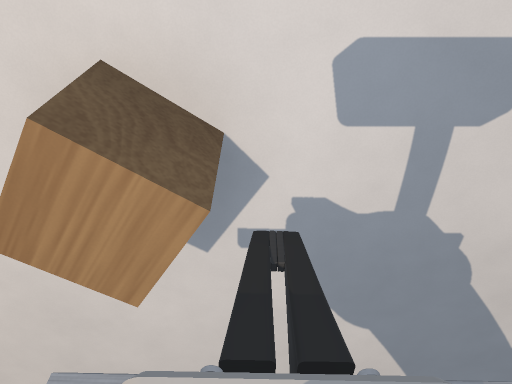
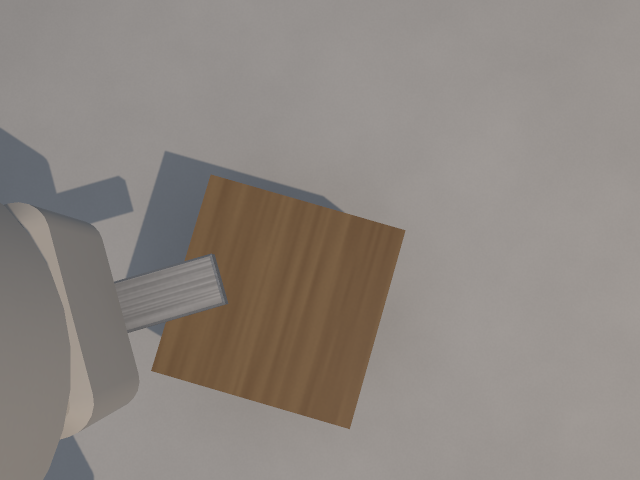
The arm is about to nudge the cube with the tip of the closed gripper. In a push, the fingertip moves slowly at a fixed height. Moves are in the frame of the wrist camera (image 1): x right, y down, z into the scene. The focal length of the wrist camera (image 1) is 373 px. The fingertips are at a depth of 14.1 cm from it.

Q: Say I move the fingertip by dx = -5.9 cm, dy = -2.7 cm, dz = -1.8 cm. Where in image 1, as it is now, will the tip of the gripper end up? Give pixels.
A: (99, 159)

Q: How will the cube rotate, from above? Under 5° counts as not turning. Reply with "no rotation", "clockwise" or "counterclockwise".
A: counterclockwise
